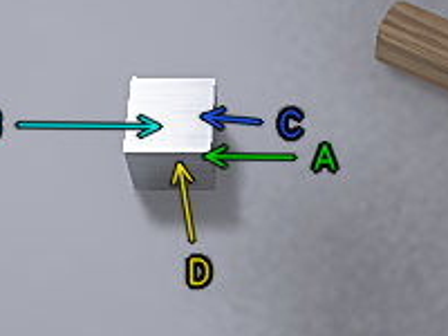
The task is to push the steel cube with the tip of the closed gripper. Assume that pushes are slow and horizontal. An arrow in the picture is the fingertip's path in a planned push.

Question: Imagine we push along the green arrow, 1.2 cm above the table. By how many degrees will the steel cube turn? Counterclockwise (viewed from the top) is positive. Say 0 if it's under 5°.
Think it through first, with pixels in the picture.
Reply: The push goes from (293, 157) to (206, 156).
In the picture, it goes mostly left.
The center of mass is at (174, 134). Projected to the push's height, it's at (175, 139).
The push's line passes below the center of mass.
Pushing left, below the center of mass, turns it clockwise.
Answer: -10
